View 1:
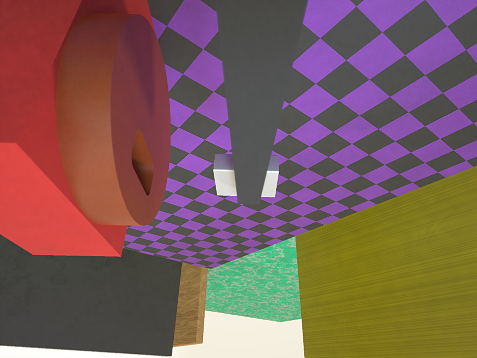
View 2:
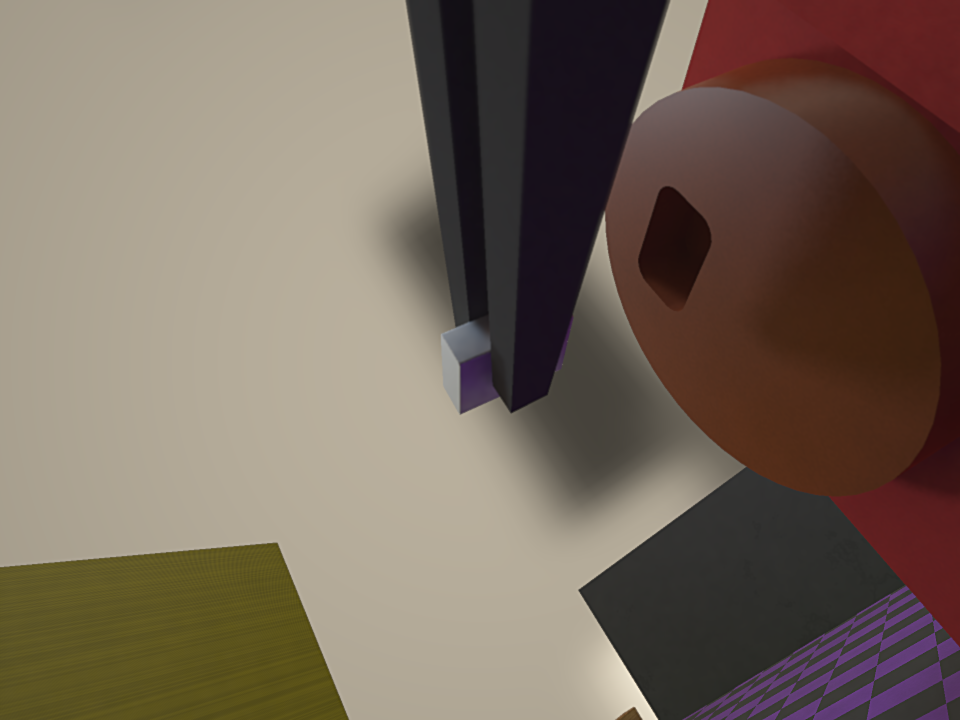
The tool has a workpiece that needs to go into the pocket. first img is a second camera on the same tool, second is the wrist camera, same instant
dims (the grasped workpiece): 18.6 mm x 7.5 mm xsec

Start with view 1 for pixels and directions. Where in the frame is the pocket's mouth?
[143, 163]
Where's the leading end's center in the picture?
[216, 175]
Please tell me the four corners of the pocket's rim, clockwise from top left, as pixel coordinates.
[138, 123], [154, 166], [148, 199], [129, 160]
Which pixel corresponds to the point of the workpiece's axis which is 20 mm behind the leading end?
[269, 177]
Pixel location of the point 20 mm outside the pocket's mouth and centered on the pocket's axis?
[199, 164]
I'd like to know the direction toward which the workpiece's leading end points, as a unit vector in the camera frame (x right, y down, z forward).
[-1.00, -0.03, 0.04]
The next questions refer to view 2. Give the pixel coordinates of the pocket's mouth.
[671, 252]
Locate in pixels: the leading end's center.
[557, 330]
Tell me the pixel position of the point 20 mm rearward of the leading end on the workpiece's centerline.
[464, 370]
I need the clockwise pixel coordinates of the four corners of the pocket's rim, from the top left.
[663, 176], [717, 231], [678, 319], [634, 268]
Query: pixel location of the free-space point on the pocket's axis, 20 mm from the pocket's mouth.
[585, 292]
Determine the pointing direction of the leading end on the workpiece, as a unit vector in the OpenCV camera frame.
[0.89, -0.38, 0.26]
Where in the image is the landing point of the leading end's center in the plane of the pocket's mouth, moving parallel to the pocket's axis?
[663, 279]
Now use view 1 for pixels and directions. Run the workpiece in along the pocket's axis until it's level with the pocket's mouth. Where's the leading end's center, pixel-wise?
[148, 174]
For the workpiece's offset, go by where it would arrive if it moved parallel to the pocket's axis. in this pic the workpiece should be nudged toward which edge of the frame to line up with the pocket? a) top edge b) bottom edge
a
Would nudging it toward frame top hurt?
No
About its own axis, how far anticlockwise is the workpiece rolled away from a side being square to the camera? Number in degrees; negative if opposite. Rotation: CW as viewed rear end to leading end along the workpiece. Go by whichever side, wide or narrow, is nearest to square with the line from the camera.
-32
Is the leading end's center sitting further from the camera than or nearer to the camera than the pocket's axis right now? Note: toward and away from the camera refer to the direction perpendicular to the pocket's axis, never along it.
further
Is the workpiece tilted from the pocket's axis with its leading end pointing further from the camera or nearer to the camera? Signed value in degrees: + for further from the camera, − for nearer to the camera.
2
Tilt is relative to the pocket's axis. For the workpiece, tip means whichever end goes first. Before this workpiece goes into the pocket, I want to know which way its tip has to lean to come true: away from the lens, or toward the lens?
Toward the lens
